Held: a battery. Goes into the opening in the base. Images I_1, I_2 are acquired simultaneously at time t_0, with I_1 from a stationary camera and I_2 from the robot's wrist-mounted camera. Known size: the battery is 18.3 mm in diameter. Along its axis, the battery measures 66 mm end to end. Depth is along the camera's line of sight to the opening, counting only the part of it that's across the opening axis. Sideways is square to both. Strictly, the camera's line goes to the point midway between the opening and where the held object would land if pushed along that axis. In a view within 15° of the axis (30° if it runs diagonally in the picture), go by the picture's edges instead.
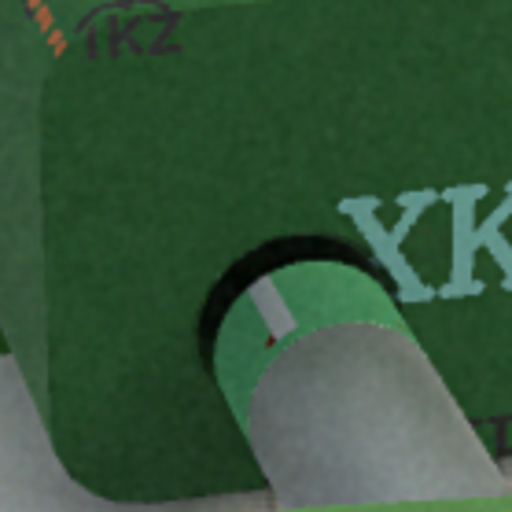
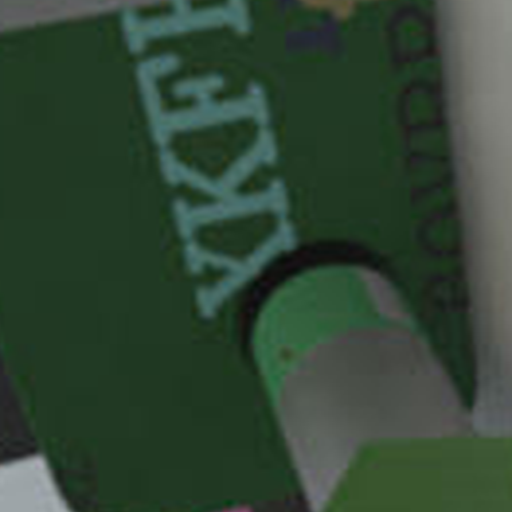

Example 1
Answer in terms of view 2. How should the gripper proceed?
It's lined up and straight, so slide it straight in.
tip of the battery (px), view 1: [306, 346]
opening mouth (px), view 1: [297, 331]
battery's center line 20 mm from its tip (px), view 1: [362, 444]
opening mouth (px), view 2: [326, 319]
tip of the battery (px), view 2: [333, 334]
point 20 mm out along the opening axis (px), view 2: [371, 416]
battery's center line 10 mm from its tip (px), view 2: [355, 382]
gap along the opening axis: 3.4 mm
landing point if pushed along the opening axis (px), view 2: [326, 319]
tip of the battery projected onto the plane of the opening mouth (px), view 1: [297, 330]
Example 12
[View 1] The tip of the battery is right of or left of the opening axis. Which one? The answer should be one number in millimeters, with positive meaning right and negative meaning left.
0.0
